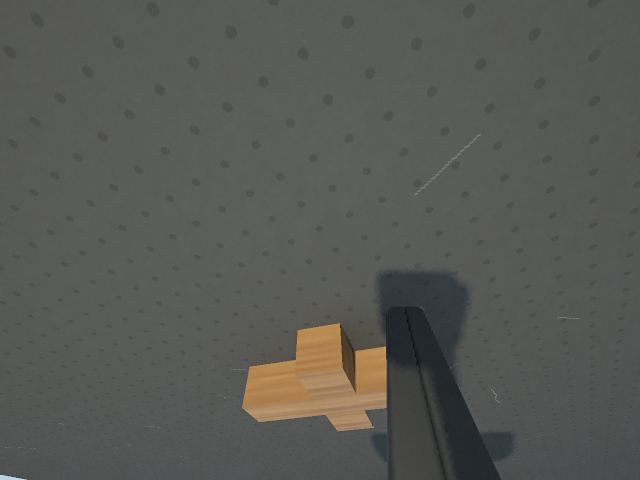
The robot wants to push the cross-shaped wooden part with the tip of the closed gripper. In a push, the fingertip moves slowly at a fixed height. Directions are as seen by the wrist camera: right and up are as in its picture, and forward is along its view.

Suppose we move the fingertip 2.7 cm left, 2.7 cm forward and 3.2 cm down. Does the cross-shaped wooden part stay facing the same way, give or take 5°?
No
